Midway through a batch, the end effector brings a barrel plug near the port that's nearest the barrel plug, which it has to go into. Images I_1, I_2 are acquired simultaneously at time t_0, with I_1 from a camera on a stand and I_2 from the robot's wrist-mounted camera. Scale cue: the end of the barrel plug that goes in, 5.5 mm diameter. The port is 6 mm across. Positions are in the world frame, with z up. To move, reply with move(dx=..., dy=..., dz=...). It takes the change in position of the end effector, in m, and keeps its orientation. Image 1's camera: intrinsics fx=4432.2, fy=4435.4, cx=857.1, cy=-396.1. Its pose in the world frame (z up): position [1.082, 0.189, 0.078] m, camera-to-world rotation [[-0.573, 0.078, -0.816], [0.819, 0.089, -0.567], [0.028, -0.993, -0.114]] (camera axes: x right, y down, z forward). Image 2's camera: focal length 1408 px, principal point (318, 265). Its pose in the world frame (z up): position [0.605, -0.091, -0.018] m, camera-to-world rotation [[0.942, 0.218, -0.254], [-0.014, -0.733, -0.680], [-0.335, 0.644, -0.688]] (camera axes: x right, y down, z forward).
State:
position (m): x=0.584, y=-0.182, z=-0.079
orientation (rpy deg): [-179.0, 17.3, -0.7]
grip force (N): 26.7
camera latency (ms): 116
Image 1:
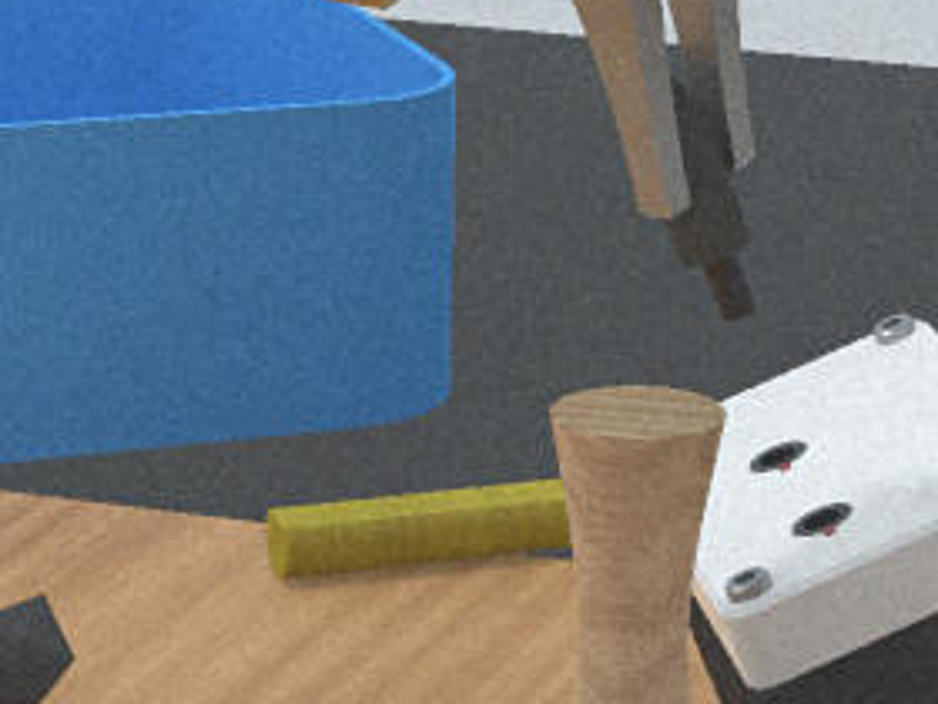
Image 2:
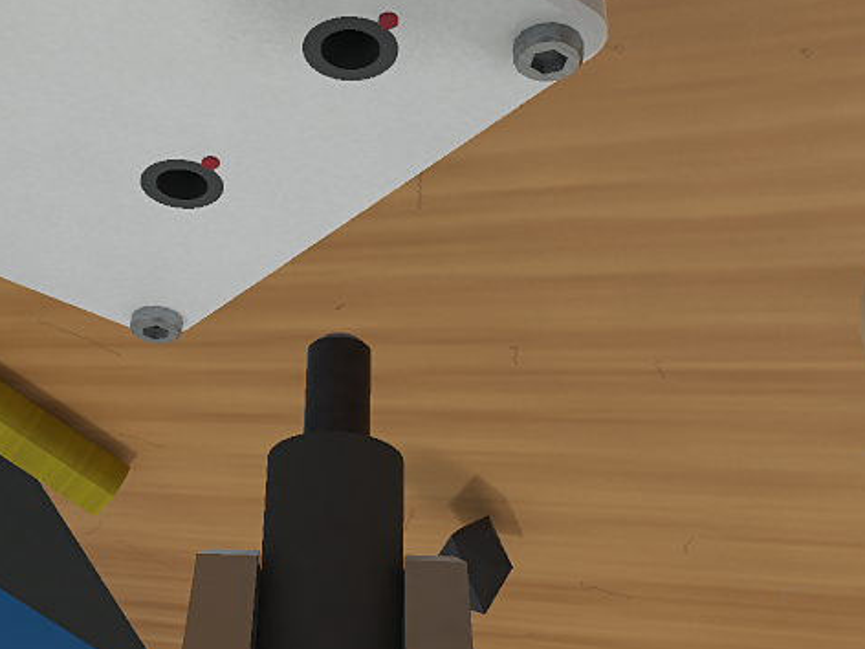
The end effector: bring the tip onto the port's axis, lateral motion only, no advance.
move(dx=0.000, dy=0.000, dz=0.000)
